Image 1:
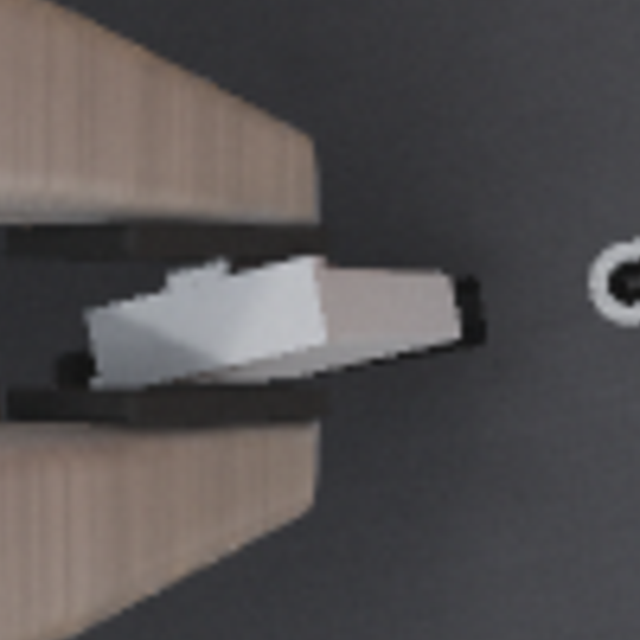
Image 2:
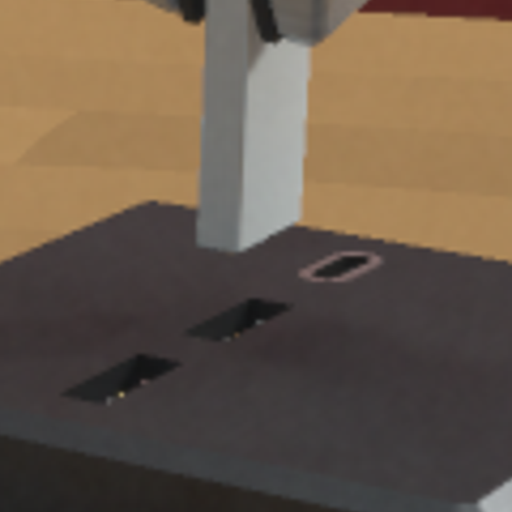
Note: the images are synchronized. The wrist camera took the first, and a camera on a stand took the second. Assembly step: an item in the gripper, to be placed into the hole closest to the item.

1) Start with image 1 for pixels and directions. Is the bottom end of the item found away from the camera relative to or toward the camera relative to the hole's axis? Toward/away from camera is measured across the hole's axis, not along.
toward
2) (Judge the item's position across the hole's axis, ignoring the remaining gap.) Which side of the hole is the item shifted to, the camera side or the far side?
The camera side, 1.0 mm.
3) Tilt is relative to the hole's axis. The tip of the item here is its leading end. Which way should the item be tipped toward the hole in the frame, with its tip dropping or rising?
dropping
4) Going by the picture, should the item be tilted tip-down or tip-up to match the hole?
tip-down
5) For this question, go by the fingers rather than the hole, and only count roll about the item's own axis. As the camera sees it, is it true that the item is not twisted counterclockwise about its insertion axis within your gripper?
No
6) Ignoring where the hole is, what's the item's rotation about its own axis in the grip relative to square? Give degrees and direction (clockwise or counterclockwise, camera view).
12° counterclockwise
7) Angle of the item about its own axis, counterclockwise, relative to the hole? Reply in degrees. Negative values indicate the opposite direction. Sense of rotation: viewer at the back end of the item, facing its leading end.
3
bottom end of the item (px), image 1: x=367, y=326
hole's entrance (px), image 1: x=393, y=326
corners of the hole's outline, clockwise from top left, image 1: x=301, y=308, x=477, y=275, x=488, y=344, x=311, y=376
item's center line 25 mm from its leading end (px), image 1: x=223, y=326
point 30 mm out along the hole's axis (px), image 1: x=227, y=306
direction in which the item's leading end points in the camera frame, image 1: [0.15, 0.00, 0.99]
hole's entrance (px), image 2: x=238, y=319
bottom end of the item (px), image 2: x=249, y=233
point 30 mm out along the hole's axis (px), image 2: x=242, y=1
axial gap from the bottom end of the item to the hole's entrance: 8.2 mm
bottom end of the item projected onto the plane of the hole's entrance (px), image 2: x=247, y=317
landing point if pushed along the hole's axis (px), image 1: x=407, y=330
